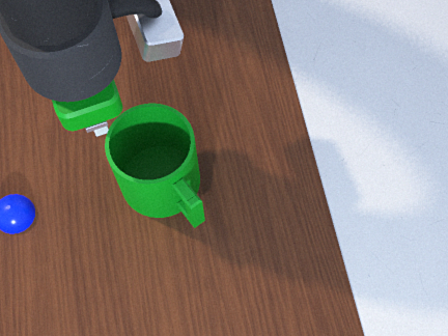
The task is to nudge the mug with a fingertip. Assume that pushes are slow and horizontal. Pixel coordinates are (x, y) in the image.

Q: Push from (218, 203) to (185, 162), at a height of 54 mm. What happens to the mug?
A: It slides, and turns counterclockwise by about 15° (seen from above).
